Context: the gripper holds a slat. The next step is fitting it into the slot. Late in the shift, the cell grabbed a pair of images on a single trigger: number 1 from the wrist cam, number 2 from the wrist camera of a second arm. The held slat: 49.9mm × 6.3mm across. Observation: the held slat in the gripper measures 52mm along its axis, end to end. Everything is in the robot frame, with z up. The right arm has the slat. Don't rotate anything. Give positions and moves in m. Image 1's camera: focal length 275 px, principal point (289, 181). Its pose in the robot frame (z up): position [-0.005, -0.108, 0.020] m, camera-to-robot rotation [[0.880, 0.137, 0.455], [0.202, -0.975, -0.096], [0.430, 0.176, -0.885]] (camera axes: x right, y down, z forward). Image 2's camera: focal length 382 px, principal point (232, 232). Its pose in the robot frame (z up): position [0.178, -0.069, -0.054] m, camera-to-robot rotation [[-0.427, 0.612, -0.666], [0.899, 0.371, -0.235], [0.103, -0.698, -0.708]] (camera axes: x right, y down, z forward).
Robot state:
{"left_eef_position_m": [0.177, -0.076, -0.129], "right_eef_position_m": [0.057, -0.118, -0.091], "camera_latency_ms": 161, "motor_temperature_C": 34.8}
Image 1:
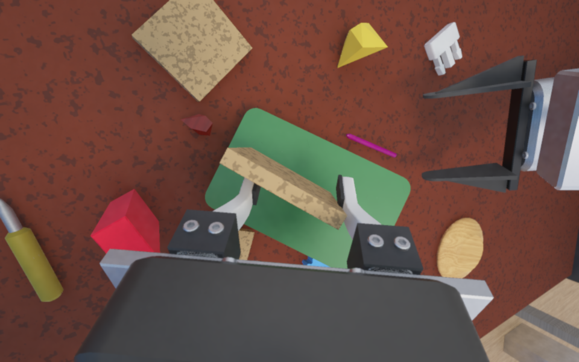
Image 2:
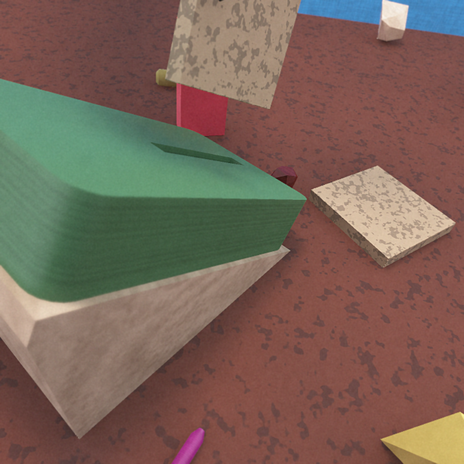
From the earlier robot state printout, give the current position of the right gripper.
[0.057, -0.118, -0.091]
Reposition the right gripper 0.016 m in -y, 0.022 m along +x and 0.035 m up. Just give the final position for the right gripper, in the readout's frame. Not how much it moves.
[0.079, -0.134, -0.056]
